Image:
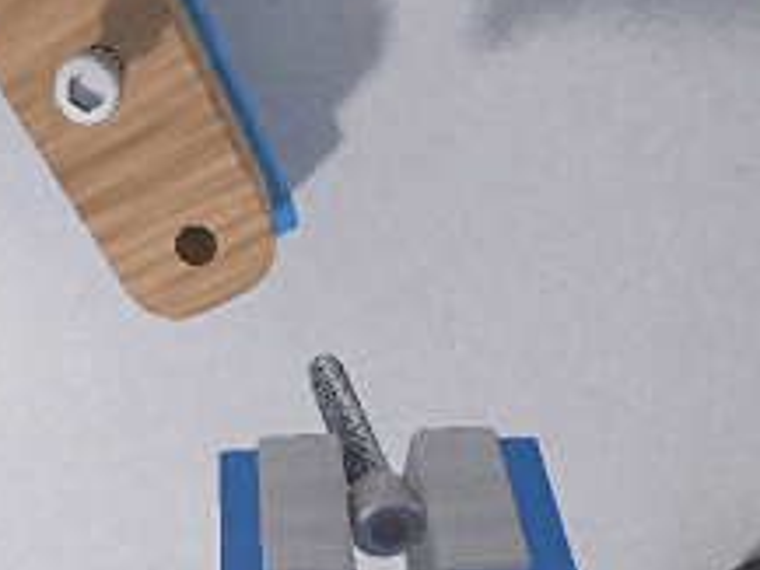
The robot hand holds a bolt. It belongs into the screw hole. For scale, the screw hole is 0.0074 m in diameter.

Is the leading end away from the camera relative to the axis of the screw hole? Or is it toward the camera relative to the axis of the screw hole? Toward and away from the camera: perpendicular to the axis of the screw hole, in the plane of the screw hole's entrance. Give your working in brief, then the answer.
Leading end at (324, 369), screw hole at (195, 245)
Gap along the axis ≈ 21.6 mm
Pushed straight in, it lands at (312, 312)
Its miss has a component of 78.0 px away from the camera
Scale that way ≈ 5.28 px/mm
Offset = 78.0 / 5.28 = 14.8 mm
Answer: away
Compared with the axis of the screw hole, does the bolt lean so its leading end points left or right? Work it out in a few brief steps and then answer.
Leading end at (324, 369)
30 mm back along its center line: (369, 479)
If it were straight, that would be at (348, 480)
The difference has a component of 21.0 px right
At about 7.71 px/mm, that's 21.0 / 7.71 = 2.7 mm
Its back end leans asin(2.7 / 30) = 5° that way, so its leading end points left
Answer: left
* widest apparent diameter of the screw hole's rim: 42 px
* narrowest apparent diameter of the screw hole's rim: 41 px
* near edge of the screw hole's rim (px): (193, 225)
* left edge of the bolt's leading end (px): (306, 372)
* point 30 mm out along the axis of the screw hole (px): (190, 320)
